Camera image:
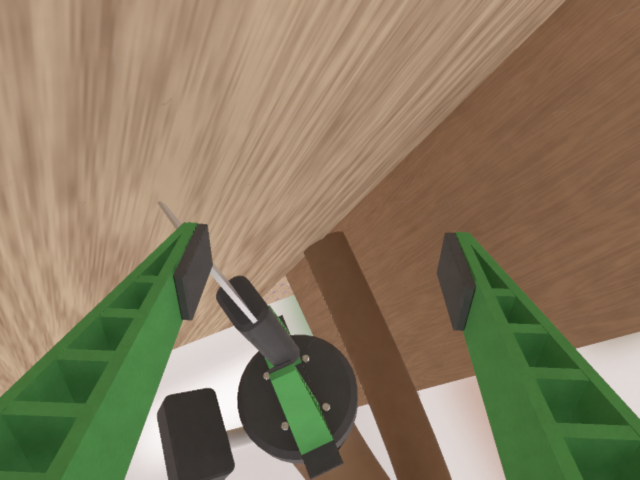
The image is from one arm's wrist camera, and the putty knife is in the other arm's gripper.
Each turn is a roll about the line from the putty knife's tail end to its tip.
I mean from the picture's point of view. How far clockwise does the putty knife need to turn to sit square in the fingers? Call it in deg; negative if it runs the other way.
14

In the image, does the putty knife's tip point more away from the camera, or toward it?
toward

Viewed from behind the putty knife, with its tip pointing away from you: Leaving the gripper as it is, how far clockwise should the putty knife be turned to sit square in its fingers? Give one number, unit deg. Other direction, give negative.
-14

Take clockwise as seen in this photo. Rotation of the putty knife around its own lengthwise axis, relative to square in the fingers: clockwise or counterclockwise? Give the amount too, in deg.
counterclockwise, 14°

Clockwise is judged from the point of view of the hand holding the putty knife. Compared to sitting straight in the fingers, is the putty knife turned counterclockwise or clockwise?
clockwise
